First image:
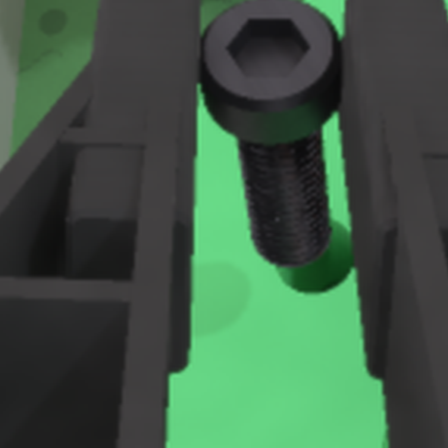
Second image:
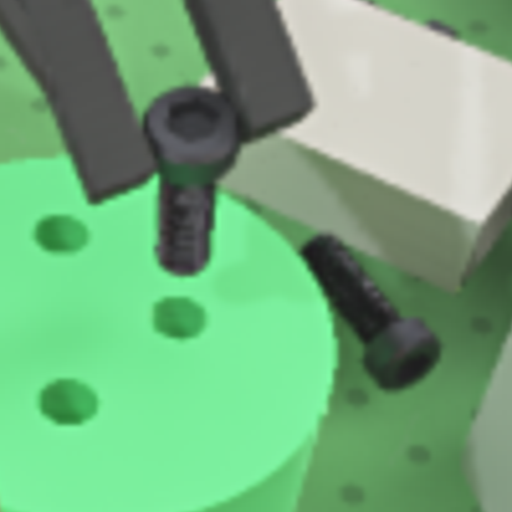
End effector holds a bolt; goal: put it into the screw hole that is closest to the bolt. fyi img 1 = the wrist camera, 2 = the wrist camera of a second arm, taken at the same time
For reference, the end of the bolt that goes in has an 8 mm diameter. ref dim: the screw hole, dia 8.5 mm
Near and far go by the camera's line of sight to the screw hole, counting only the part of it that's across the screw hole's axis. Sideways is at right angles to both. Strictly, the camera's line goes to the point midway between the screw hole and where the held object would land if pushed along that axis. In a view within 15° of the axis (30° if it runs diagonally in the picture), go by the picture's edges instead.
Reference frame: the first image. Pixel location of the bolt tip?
[291, 235]

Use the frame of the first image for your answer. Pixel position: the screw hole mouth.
[315, 254]

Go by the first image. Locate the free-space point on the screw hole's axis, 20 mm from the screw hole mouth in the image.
[269, 176]

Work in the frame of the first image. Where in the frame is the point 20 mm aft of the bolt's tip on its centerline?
[276, 116]

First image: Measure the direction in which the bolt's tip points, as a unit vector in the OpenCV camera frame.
[0.10, 0.60, 0.79]

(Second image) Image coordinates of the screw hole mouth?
[178, 317]

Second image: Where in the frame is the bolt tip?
[182, 255]

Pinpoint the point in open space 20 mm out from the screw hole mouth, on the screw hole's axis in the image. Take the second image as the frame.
[197, 216]

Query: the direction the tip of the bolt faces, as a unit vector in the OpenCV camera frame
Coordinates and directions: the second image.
[0.08, 0.45, 0.89]

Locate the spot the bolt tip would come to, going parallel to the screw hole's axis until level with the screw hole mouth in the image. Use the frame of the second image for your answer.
[173, 307]

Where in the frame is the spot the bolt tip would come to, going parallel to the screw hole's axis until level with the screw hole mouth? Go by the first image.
[314, 274]

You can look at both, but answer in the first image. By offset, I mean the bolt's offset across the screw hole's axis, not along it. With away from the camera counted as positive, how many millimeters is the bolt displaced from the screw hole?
-2 mm

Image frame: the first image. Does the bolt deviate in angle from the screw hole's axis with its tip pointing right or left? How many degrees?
12 deg left

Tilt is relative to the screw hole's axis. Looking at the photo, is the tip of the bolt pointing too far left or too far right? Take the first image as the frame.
It's pointing too far left.

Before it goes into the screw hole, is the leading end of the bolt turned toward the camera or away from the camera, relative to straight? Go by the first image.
toward

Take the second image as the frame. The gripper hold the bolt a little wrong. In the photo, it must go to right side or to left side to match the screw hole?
Right side

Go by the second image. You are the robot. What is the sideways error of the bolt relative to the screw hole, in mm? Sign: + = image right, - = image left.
-1 mm
